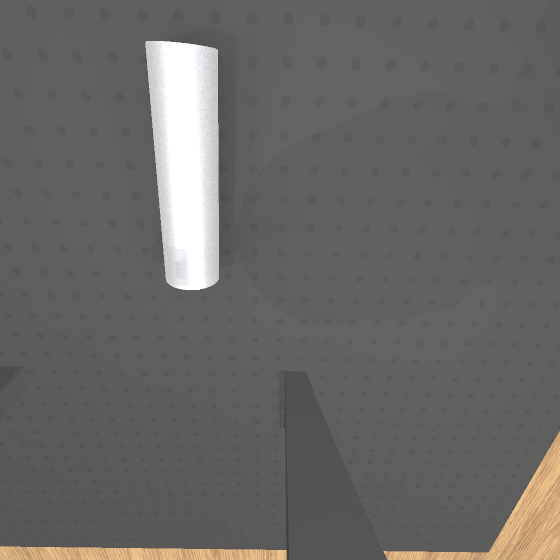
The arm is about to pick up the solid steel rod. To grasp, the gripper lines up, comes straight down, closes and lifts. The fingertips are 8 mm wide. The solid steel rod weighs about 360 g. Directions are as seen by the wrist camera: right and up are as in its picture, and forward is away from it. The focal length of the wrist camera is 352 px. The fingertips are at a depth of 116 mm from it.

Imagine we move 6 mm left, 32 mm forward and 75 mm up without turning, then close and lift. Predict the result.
It's held firmly, and lifts cleanly.
